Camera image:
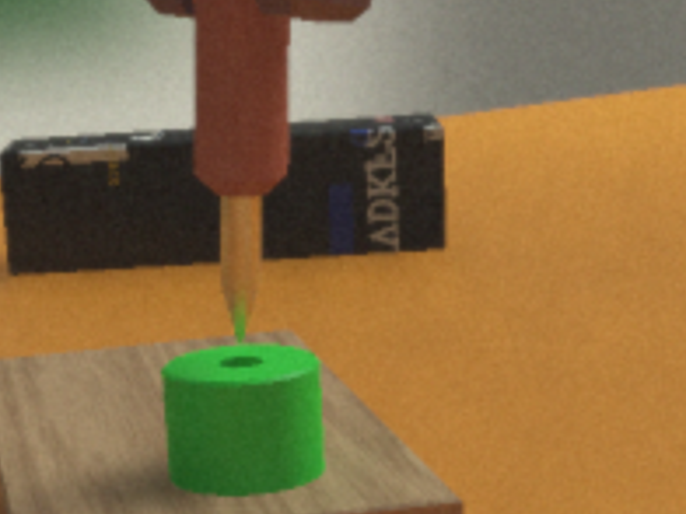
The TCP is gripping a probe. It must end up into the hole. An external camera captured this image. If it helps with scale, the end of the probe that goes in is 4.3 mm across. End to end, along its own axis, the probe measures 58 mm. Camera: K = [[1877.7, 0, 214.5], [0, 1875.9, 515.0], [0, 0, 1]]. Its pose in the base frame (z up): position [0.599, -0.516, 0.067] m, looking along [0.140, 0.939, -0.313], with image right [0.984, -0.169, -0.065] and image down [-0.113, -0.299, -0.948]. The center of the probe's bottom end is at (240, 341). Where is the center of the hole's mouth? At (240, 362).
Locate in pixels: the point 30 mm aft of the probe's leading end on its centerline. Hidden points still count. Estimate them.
(241, 58)

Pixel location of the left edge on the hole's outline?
(217, 363)

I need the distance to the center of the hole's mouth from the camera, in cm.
20.3 cm

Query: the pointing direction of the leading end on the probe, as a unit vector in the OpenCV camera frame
[0.00, 0.92, 0.39]

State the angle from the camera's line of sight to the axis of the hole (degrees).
76°

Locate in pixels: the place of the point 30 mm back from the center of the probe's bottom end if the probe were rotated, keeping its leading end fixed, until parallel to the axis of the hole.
(222, 55)

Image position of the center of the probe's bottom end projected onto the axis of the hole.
(238, 341)

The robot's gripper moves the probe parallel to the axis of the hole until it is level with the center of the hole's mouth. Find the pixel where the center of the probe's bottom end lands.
(241, 361)

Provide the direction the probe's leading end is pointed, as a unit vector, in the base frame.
[-0.05, 0.09, -0.99]

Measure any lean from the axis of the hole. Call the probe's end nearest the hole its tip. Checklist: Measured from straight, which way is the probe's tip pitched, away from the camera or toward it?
The tip is pitched 5° away from the camera.

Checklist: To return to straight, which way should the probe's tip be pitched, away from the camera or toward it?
The tip should be pitched 5° toward the camera.

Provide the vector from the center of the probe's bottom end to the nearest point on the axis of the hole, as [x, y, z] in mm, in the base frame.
[-0.1, -0.1, 0.0]

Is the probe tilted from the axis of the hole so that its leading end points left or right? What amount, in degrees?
Left, 4°

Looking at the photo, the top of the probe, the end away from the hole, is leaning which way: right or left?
right

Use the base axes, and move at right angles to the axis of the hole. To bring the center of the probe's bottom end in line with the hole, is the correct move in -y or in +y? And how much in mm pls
0 mm

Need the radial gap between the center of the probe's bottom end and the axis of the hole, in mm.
0 mm
